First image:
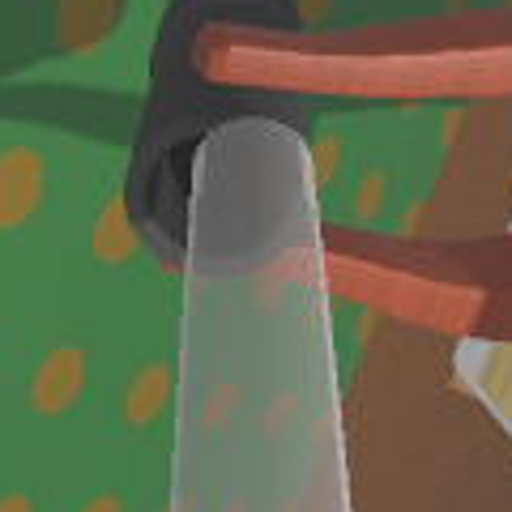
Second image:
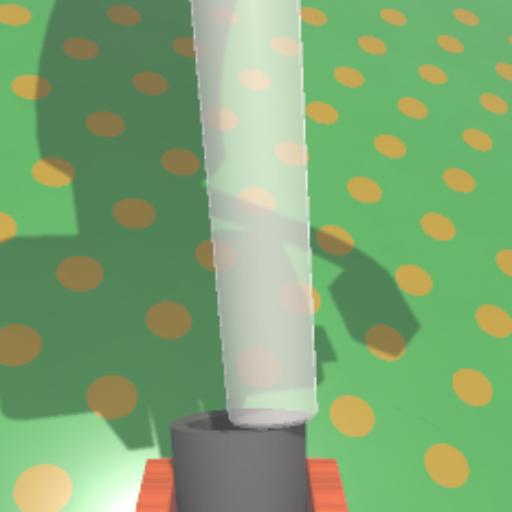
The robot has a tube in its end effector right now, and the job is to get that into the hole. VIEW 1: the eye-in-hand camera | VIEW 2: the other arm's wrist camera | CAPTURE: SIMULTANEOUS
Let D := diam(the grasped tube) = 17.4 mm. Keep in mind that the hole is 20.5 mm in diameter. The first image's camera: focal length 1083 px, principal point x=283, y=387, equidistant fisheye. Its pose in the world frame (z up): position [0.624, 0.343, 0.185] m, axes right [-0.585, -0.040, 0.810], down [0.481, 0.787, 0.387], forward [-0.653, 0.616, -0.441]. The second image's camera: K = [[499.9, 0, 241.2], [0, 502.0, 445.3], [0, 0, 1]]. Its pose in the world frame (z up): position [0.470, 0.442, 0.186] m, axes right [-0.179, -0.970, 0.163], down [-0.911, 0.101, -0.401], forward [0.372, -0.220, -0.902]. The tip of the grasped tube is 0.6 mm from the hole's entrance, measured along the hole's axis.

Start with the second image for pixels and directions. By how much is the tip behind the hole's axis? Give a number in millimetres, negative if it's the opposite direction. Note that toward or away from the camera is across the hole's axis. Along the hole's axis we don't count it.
-4
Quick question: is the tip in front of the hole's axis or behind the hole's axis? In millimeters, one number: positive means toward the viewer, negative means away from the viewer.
4
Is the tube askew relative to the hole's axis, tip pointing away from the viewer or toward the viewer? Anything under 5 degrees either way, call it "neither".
neither
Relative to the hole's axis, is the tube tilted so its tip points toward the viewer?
no
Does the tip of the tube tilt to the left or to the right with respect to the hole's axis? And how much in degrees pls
right, 2 degrees
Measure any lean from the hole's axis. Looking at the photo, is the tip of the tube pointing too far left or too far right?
It's pointing too far right.
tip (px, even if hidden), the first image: x=252, y=167
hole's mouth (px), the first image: x=215, y=199
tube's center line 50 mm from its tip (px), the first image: x=257, y=391
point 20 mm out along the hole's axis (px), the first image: x=208, y=270
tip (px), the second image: x=272, y=418
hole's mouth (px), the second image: x=237, y=419
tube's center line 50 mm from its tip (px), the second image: x=253, y=130
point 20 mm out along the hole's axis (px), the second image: x=232, y=318
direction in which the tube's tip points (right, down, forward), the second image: [0.08, 0.96, 0.27]
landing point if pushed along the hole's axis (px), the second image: x=273, y=421
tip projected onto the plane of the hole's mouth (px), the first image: x=252, y=165
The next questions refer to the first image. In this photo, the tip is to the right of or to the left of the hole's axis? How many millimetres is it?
right, 5 mm
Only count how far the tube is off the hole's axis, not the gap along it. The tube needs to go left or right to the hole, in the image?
Left
